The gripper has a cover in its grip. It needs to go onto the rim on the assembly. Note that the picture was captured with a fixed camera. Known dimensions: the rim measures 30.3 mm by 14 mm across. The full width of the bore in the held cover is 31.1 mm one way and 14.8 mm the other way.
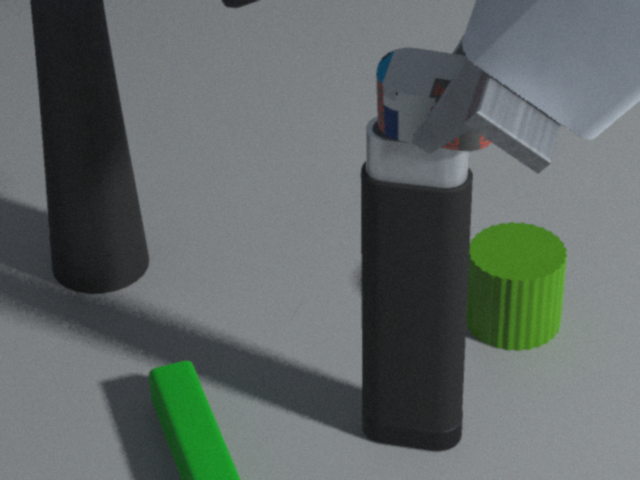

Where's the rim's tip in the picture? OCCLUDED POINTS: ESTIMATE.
[417, 130]

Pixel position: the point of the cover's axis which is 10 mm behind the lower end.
[438, 99]

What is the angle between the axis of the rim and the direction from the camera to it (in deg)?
57.7

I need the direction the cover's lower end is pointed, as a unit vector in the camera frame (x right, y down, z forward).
[0.05, 0.65, 0.76]

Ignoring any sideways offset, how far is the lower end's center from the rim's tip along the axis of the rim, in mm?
3.5 mm

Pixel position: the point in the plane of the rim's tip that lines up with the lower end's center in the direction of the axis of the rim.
[437, 134]

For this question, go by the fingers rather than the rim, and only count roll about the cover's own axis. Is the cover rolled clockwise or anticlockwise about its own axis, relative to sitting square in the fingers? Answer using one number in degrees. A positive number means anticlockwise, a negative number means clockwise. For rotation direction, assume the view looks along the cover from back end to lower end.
0.0

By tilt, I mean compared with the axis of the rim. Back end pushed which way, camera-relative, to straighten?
Away from the camera.

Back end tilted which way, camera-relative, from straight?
Toward the camera.

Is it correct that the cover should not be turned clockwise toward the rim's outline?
Yes

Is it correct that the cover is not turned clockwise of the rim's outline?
No

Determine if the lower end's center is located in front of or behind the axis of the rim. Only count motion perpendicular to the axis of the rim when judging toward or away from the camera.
in front

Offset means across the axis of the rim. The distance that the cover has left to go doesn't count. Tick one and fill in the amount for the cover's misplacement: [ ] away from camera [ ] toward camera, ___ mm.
Toward camera, 1.7 mm
